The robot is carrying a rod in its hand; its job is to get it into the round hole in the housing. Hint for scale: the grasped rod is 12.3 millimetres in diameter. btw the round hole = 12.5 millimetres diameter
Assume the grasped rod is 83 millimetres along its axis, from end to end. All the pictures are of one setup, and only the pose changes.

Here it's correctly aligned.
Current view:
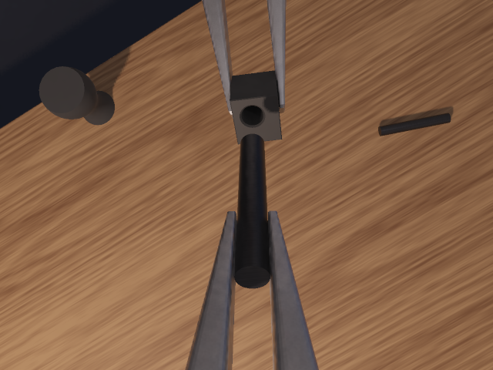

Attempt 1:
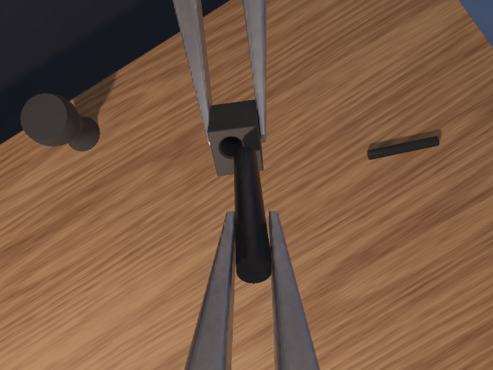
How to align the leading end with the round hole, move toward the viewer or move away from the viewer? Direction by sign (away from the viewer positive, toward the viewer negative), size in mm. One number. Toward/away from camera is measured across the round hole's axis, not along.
0.8
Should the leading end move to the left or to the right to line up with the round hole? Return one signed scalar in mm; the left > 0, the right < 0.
7.4
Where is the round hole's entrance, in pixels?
(231, 147)
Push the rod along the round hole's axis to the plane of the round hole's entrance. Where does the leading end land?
(245, 146)
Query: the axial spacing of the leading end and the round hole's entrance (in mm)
10.9 mm

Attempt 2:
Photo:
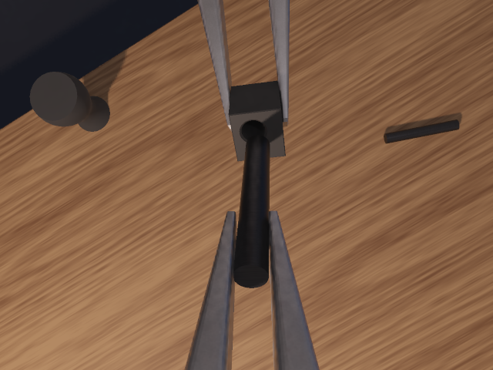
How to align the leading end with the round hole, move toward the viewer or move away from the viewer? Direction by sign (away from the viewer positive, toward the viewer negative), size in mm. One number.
-3.7
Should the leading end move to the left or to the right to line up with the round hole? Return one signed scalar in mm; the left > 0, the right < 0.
2.2
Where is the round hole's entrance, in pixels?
(253, 131)
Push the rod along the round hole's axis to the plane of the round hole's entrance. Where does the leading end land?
(257, 138)
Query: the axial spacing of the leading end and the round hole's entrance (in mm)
7.1 mm

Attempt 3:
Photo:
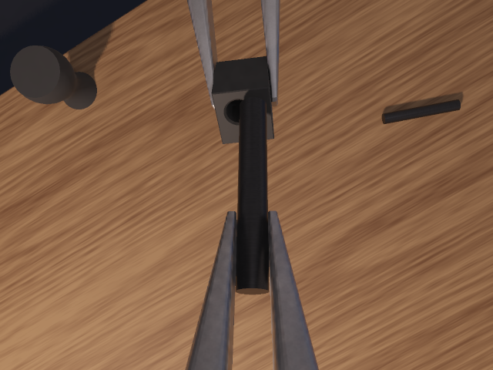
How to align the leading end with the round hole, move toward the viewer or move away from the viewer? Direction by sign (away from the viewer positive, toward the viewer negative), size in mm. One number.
6.3
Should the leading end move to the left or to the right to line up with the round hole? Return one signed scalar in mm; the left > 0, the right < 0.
6.5
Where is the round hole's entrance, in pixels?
(238, 112)
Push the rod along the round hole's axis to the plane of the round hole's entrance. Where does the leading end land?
(253, 101)
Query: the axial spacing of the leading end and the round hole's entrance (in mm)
4.3 mm

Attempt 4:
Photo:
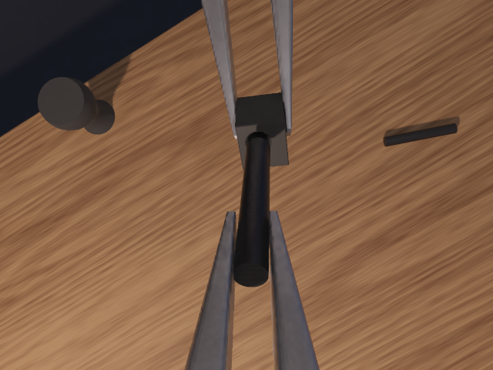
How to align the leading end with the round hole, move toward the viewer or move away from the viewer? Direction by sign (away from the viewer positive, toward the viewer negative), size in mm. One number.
4.7
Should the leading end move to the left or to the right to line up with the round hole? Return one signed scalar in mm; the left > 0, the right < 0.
-0.1
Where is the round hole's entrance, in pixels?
(258, 142)
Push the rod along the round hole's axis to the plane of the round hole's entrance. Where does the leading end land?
(258, 135)
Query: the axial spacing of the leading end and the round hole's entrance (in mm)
12.4 mm

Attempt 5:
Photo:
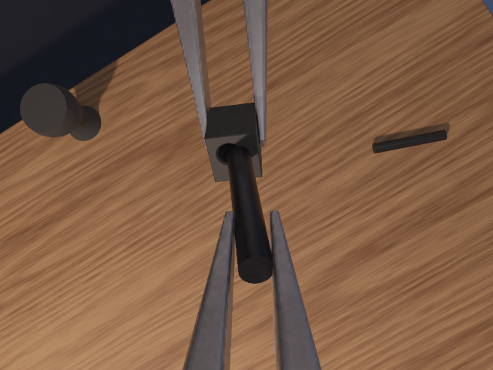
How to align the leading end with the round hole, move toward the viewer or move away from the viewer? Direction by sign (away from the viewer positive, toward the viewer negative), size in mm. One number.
1.3
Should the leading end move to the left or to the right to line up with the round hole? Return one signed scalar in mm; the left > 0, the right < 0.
5.1
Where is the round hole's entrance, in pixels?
(229, 154)
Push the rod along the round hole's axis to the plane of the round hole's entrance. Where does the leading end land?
(239, 153)
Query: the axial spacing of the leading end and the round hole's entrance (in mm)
3.5 mm

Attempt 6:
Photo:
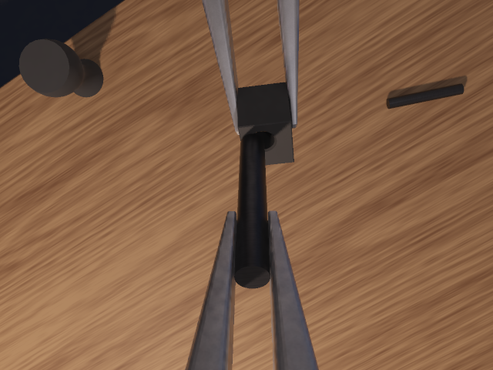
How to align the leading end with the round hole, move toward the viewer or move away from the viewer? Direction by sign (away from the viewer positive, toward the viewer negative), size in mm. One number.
0.6
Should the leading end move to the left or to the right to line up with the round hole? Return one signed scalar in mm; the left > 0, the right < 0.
-5.2
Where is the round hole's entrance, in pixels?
(262, 141)
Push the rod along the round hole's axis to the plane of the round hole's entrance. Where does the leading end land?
(252, 141)
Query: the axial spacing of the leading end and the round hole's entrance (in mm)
2.0 mm

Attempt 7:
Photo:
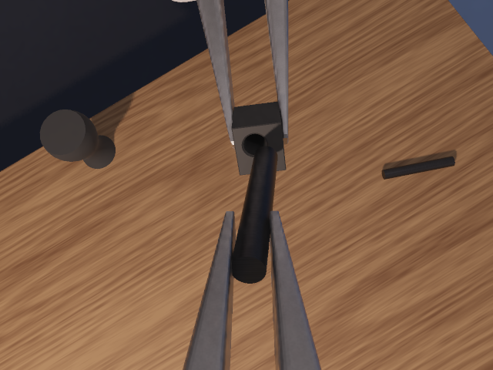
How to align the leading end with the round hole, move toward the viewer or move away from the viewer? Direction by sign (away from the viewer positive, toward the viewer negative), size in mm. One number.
-1.5
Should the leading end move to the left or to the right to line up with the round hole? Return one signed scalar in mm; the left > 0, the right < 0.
5.6
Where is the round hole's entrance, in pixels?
(255, 145)
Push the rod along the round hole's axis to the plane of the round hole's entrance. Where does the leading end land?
(265, 147)
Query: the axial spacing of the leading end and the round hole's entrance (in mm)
11.2 mm
